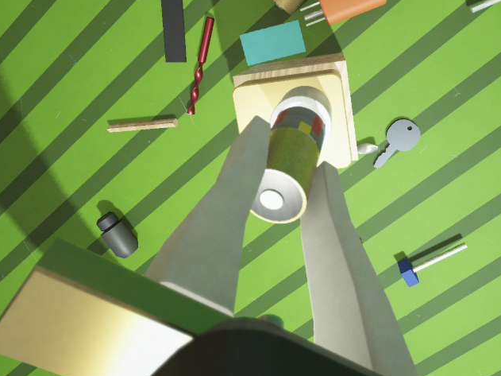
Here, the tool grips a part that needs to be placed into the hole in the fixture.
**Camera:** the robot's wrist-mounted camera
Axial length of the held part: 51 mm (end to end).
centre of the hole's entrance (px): (300, 126)
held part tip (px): (300, 128)
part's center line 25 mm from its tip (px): (288, 158)
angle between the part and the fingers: 14 degrees
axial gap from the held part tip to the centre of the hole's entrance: 7.0 mm
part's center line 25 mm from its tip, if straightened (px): (294, 145)
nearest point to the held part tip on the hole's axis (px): (298, 130)
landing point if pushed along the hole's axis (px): (301, 124)
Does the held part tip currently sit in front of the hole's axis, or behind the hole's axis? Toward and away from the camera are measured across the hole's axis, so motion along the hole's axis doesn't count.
in front
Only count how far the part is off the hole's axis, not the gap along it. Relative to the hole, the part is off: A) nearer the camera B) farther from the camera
A
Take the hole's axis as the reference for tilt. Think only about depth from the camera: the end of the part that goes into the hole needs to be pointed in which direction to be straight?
Away from the camera
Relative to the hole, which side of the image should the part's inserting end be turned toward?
Left
